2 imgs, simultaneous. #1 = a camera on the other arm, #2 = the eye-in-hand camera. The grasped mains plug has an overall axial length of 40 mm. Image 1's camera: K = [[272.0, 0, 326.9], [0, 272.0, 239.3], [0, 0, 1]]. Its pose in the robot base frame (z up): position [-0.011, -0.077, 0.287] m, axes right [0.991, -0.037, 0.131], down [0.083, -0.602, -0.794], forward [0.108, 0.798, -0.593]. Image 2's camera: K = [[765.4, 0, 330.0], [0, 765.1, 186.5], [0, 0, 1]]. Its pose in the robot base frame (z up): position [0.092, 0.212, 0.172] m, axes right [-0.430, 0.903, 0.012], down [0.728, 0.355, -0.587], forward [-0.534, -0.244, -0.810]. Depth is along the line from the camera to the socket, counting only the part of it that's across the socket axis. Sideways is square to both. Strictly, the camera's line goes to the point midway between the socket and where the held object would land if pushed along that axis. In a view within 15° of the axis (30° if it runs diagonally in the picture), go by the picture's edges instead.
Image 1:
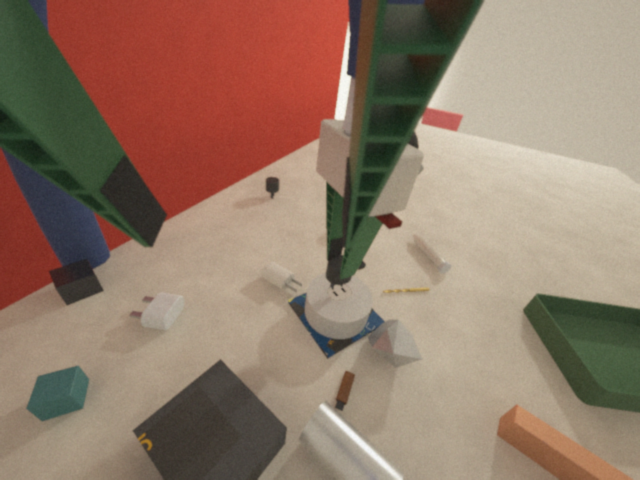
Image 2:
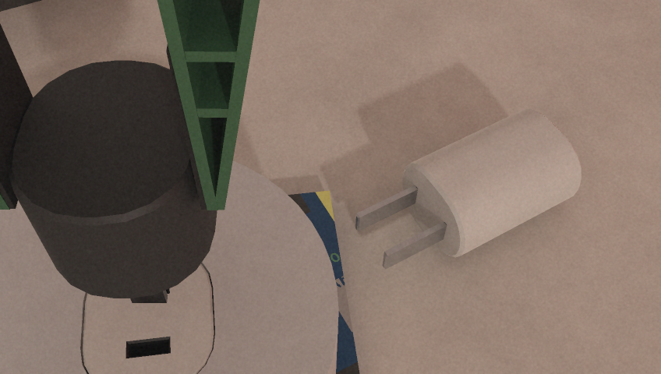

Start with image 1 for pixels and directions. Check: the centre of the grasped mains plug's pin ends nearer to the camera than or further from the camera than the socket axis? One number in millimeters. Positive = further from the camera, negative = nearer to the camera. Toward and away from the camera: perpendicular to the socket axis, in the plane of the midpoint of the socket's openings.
-1.7
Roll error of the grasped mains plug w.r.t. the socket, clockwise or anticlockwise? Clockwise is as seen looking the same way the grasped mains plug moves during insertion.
Clockwise
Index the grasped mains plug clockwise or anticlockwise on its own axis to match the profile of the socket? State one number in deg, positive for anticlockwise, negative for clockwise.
+8
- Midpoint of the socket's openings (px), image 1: x=339, y=291
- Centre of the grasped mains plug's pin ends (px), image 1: x=336, y=286
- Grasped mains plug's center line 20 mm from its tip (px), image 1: x=338, y=275
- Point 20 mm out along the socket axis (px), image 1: x=342, y=280
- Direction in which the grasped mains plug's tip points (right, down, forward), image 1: [-0.13, 0.79, 0.59]
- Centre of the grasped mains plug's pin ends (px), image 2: x=154, y=270
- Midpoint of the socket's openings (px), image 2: x=148, y=316
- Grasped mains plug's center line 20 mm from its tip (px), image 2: x=134, y=210
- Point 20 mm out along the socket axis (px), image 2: x=127, y=264
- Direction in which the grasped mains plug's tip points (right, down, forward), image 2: [-0.01, 0.59, 0.81]
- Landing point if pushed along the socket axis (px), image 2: x=162, y=292
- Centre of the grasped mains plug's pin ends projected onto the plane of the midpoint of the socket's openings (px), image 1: x=335, y=291
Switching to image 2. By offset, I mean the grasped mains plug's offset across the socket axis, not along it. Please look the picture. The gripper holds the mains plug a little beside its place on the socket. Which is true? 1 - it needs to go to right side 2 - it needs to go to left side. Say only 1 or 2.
2
